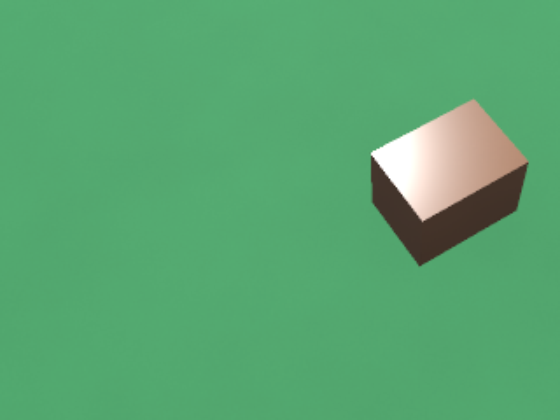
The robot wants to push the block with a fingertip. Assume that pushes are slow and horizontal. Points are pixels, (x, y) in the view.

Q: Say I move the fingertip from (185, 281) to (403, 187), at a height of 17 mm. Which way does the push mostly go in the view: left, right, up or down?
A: right

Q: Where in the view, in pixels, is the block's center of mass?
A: (446, 182)

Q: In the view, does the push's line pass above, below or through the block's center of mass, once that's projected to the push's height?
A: Through it

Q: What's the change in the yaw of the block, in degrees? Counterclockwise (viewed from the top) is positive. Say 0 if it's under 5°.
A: 0
